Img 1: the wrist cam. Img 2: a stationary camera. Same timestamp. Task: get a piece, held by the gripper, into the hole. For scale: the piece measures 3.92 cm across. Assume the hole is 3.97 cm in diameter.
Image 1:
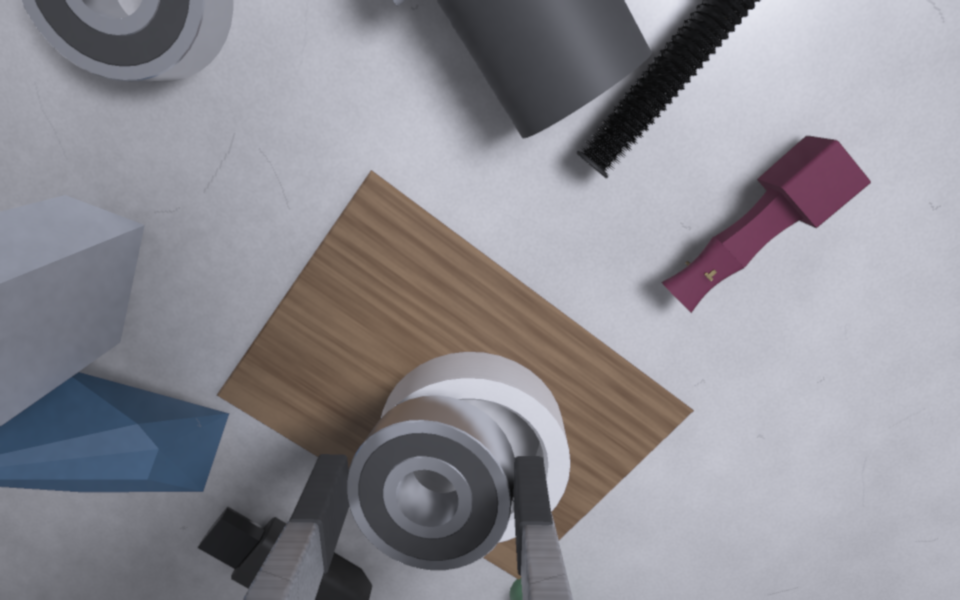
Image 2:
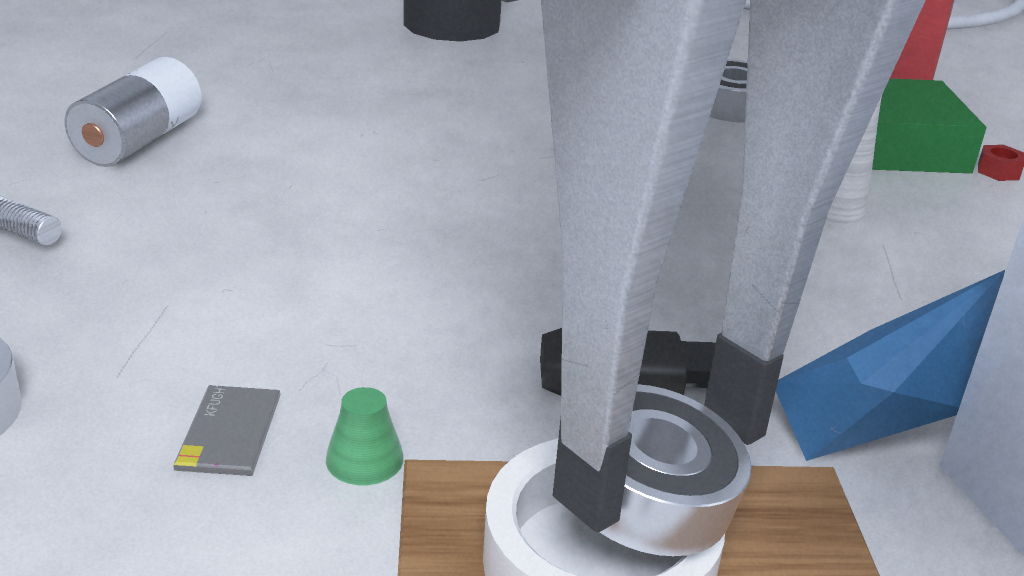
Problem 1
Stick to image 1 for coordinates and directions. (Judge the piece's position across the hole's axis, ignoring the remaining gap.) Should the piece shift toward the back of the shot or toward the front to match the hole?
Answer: Toward the back

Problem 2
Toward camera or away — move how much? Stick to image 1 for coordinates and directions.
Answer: 3.3 mm away from the camera.

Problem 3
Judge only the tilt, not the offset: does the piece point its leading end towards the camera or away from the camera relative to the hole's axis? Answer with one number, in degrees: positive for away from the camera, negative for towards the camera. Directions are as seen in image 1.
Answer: 6

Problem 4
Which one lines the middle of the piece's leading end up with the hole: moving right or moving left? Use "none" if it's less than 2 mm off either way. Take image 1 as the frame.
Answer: right

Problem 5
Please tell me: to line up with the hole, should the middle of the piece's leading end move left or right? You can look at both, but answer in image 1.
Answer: right
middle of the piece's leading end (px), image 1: (439, 466)
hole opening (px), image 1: (470, 467)
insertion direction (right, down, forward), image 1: [0.01, -0.35, 0.94]
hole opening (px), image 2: (605, 511)
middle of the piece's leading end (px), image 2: (644, 489)
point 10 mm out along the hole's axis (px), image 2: (610, 477)
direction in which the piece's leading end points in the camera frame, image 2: [-0.23, 0.82, 0.52]
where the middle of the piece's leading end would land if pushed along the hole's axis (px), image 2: (641, 508)
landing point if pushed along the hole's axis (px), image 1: (441, 454)
